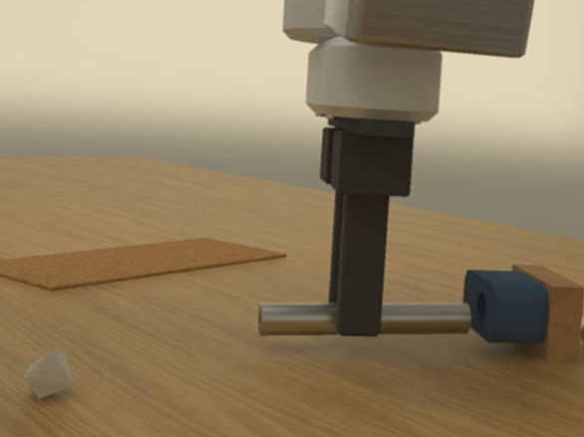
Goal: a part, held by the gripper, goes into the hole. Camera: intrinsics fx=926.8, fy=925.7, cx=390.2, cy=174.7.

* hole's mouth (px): [481, 307]
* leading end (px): [465, 318]
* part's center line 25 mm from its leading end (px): [409, 318]
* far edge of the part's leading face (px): [460, 318]
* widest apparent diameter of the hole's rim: 32 px
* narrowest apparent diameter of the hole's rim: 9 px
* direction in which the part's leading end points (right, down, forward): [0.97, 0.03, 0.25]
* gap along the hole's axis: 7 mm
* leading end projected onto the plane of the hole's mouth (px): [480, 318]
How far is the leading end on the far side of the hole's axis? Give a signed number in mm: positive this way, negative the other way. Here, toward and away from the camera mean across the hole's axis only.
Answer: 1
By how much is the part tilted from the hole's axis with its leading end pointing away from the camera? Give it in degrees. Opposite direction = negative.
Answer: 2
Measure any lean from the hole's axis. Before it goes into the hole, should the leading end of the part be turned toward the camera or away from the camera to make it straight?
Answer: toward
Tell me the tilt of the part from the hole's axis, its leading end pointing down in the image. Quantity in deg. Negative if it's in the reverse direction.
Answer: -1
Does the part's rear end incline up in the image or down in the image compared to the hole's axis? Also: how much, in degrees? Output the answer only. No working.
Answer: 1° down
